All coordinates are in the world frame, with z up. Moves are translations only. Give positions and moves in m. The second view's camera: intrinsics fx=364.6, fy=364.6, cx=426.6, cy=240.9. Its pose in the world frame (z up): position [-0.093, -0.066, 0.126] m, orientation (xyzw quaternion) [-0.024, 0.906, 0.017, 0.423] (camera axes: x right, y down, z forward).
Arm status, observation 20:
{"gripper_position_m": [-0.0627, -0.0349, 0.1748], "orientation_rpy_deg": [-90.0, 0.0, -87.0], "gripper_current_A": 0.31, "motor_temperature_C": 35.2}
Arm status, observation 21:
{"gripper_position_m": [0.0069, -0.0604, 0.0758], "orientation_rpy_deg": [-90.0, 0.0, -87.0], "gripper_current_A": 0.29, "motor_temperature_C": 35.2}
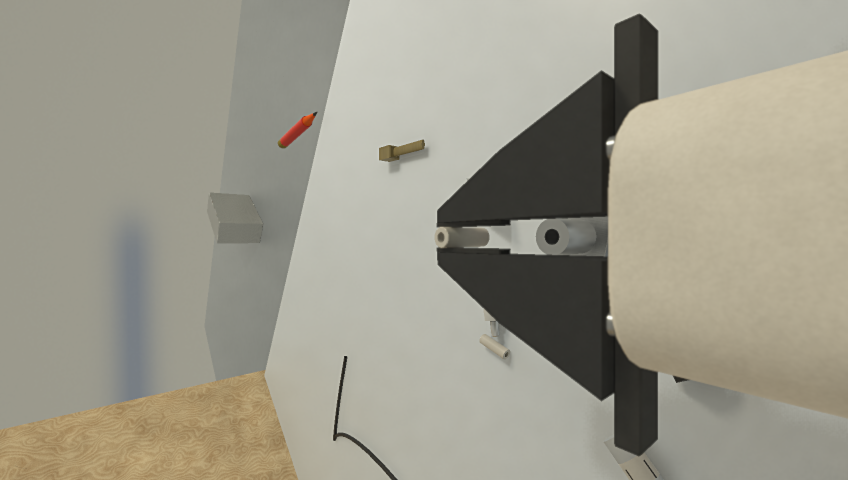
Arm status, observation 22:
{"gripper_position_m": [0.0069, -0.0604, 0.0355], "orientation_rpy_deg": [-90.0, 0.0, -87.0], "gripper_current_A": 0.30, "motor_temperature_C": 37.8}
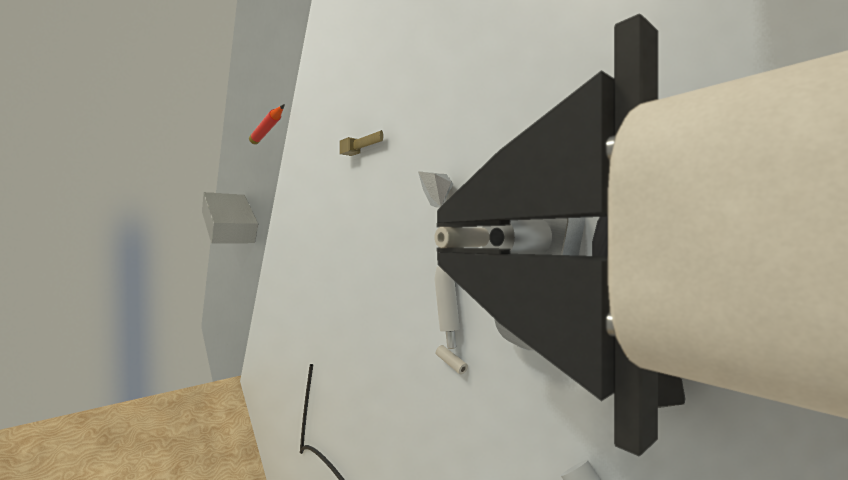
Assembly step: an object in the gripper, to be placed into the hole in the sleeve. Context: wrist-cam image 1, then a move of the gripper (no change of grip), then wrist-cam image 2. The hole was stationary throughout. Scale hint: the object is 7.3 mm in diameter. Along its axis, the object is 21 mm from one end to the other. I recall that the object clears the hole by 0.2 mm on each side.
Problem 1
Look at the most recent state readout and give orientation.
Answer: [-90.0, 0.0, -87.0]
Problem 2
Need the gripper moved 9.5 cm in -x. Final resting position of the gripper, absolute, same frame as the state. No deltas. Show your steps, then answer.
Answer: Now at [0.0069, -0.0604, 0.0355]
Move by [-0.0950, 0.0000, 0.0000]
x: 0.0069 - 0.0950 = -0.0881
y: -0.0604 + 0.0000 = -0.0604
z: 0.0355 + 0.0000 = 0.0355
=> [-0.0881, -0.0604, 0.0355]
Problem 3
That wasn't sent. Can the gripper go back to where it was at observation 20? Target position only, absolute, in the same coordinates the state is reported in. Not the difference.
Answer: [-0.0627, -0.0349, 0.1748]
